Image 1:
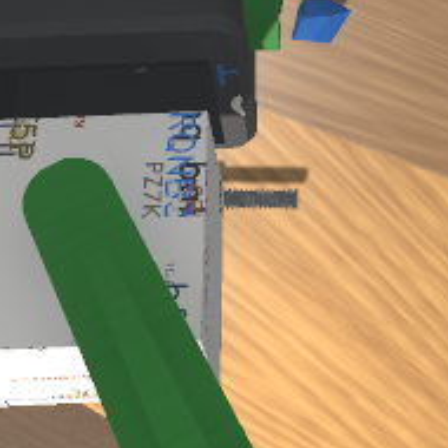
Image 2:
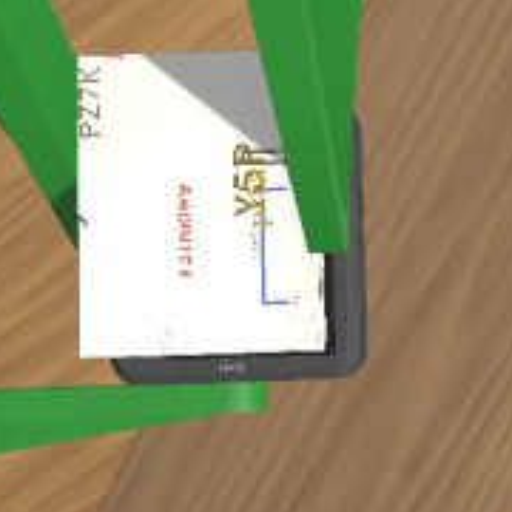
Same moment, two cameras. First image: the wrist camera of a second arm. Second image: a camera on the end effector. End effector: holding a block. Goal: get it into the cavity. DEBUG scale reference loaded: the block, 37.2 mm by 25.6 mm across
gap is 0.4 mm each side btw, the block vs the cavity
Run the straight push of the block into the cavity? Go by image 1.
Yes. It's lined up and straight, so guide it straight in.
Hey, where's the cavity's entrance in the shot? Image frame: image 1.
[101, 109]
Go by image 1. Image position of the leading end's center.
[98, 157]
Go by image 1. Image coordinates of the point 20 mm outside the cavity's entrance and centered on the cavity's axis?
[90, 221]
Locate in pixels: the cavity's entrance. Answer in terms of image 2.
[249, 237]
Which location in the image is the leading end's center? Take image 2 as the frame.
[238, 230]
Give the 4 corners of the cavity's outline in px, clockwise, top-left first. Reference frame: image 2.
[164, 122], [329, 116], [335, 354], [167, 360]
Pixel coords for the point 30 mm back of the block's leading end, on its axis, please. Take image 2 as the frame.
[191, 206]
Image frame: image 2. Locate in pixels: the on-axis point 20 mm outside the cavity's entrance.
[223, 224]
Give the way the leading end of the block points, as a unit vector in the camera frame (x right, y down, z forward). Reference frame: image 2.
[-0.01, 0.08, 1.00]
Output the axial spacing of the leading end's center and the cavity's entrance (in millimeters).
9 mm
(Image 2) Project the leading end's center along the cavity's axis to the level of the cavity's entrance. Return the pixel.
[249, 235]
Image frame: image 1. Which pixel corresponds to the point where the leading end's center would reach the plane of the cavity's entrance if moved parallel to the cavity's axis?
[103, 108]
